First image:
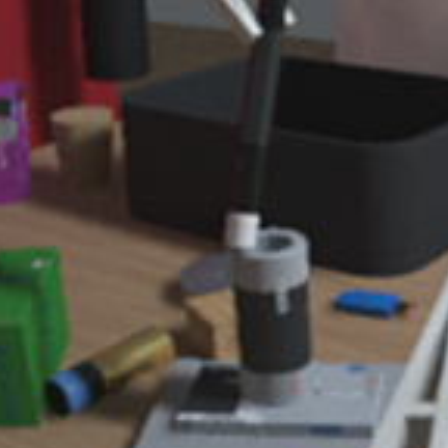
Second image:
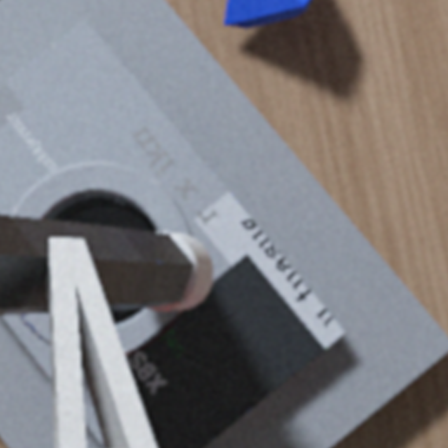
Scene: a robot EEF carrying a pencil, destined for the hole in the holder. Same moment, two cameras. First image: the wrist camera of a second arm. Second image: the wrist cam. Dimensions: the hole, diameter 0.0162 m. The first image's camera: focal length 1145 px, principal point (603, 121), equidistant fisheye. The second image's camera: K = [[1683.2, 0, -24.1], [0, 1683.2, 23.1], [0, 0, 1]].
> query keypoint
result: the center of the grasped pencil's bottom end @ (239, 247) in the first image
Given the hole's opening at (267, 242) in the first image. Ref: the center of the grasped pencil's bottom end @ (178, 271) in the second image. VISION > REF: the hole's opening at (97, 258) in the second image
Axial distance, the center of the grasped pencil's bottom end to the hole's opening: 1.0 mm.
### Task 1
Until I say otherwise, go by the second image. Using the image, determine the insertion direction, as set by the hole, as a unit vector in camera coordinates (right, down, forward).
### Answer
[0.11, 0.16, 0.98]
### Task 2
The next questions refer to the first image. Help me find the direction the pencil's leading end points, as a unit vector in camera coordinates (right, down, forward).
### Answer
[-0.16, 0.99, 0.04]
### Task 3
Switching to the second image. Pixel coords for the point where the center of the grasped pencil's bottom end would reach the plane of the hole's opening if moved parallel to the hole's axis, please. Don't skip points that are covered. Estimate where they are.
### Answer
(178, 272)
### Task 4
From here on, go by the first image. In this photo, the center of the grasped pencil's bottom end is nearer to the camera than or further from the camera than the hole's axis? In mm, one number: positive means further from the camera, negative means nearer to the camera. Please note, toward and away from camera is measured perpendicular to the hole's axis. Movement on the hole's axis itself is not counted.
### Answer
-5.0
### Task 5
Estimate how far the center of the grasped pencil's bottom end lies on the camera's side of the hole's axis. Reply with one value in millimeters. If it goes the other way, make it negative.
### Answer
5.0
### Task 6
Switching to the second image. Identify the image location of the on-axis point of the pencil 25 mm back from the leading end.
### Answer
(120, 270)
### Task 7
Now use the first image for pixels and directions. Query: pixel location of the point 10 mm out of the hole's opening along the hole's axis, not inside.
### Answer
(265, 211)
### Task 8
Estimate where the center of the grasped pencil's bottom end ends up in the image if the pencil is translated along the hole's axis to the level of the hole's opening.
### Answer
(239, 250)
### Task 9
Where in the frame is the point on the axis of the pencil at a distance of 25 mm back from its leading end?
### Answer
(249, 163)
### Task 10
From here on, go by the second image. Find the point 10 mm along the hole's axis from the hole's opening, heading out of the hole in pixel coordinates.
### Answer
(94, 256)
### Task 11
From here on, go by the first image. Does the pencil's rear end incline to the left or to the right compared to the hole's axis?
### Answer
Right
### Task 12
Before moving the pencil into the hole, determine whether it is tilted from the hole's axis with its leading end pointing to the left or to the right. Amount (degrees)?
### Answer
11° left
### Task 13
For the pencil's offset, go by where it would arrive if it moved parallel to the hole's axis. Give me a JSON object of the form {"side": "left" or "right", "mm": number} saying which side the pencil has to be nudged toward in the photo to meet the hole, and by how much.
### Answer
{"side": "right", "mm": 8.4}
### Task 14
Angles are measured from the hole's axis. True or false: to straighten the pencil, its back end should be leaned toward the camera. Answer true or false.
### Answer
true
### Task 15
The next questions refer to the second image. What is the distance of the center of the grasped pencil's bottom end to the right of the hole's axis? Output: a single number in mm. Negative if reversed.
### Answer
9.6
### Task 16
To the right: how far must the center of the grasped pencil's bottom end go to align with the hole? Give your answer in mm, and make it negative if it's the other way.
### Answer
-9.6
